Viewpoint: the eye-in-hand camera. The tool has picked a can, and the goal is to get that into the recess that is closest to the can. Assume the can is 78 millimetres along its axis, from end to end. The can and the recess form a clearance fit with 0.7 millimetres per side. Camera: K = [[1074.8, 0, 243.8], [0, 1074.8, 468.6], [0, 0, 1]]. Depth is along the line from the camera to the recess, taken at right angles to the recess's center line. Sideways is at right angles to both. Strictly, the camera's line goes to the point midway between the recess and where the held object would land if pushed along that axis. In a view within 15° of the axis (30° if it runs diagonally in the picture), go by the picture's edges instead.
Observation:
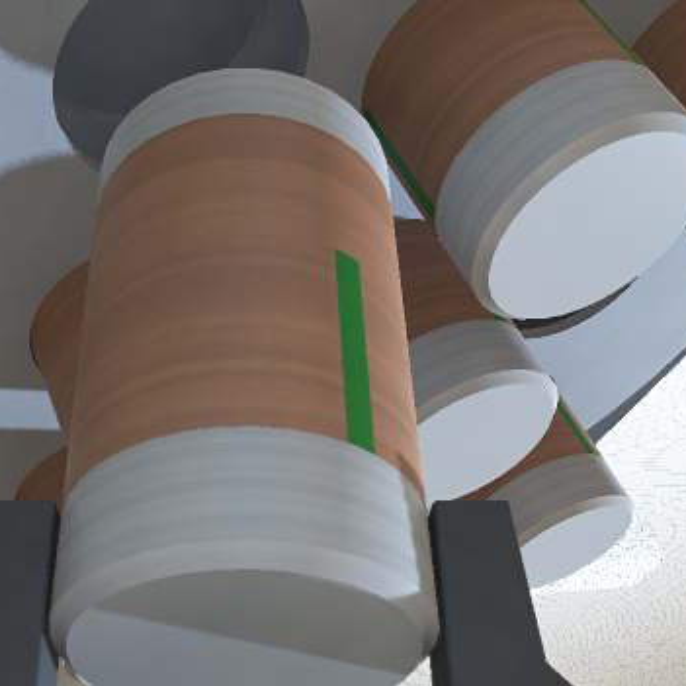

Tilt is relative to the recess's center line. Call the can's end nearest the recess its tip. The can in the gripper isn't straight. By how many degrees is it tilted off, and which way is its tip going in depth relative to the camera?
9°, tip away from the camera

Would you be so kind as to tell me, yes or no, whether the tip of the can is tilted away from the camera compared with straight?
Yes

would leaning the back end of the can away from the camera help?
yes

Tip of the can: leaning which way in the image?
Right

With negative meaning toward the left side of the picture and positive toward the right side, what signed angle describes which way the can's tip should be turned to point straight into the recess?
-19°
